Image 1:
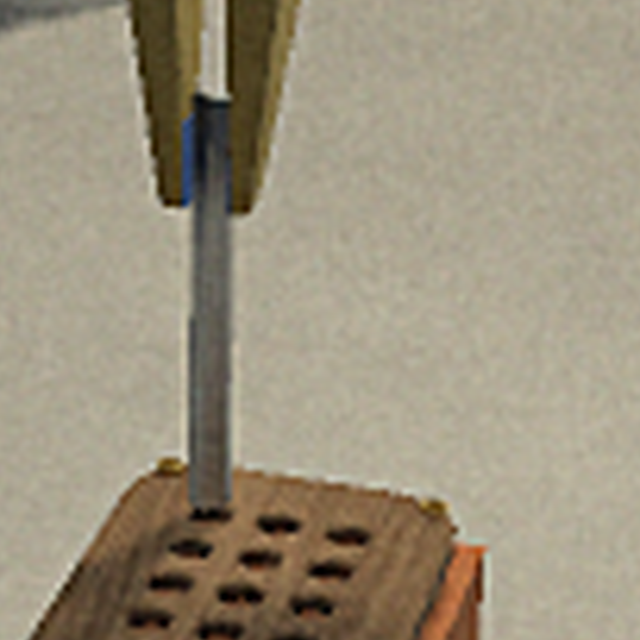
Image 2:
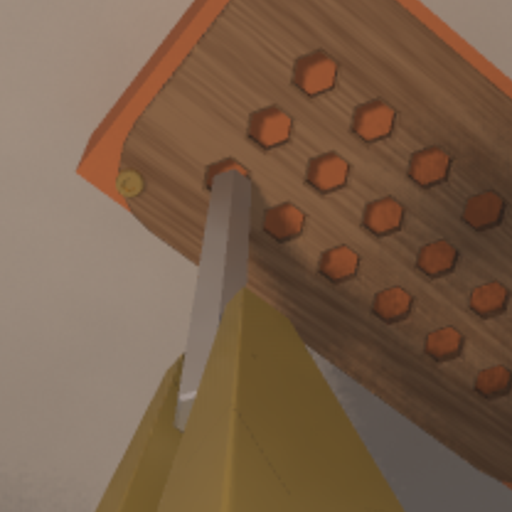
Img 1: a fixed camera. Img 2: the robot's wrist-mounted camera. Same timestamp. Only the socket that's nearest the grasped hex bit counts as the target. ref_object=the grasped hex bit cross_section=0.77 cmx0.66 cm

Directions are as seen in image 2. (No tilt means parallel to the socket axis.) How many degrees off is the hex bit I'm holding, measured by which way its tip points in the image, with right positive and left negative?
3°

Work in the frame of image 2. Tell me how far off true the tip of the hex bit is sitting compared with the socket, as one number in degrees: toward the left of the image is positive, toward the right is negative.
-3°

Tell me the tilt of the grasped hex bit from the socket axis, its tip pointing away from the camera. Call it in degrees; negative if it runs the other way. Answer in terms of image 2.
0

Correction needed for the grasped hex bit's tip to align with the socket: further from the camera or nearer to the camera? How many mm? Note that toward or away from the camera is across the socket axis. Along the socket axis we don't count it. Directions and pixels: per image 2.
Nearer, 0.5 mm

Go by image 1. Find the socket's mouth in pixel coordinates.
(210, 513)

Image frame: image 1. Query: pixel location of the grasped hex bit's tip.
(209, 503)

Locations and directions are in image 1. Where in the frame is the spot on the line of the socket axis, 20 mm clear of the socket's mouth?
(213, 406)

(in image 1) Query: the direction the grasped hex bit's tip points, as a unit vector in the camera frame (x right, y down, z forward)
[0.02, 0.95, 0.30]

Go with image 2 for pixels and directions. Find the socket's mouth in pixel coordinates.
(227, 181)

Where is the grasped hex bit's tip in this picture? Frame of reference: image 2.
(231, 188)

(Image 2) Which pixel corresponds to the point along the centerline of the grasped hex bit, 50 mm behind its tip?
(217, 316)

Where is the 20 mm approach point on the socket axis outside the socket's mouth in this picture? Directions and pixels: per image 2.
(228, 222)

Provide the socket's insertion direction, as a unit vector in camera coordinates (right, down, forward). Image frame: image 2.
[0.03, -0.40, 0.91]

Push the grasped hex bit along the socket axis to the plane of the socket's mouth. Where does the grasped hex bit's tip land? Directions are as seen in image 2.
(230, 184)

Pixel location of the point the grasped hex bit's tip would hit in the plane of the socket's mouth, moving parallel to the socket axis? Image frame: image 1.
(208, 515)
